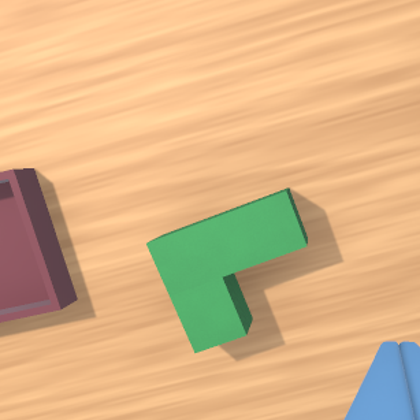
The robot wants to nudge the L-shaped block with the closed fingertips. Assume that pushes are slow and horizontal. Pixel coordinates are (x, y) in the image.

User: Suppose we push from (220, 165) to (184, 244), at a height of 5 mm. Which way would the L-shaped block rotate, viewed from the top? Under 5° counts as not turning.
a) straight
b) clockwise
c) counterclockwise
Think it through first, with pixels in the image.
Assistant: In the image, it goes mostly down.
The center of mass is at (225, 261). Projected to the push's height, it's at (228, 258).
The push's line passes left of the center of mass.
Pushing down, left of the center of mass, turns it counterclockwise.
Answer: c
